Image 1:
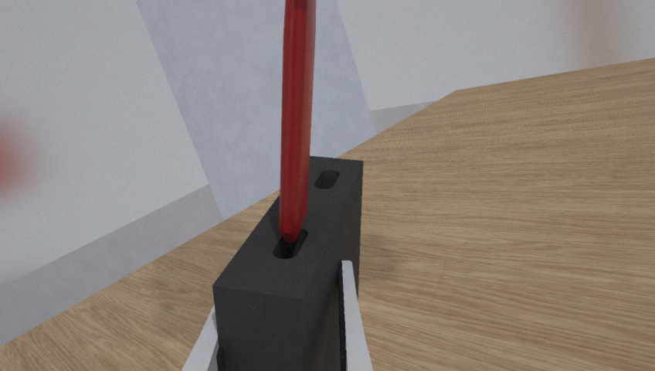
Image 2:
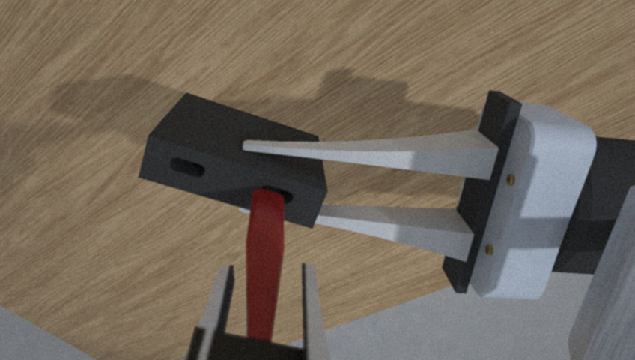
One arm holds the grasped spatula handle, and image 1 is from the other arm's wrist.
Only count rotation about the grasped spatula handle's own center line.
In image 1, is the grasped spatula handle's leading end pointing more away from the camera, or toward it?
Away

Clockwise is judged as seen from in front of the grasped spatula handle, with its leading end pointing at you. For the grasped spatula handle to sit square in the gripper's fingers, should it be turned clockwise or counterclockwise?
Clockwise
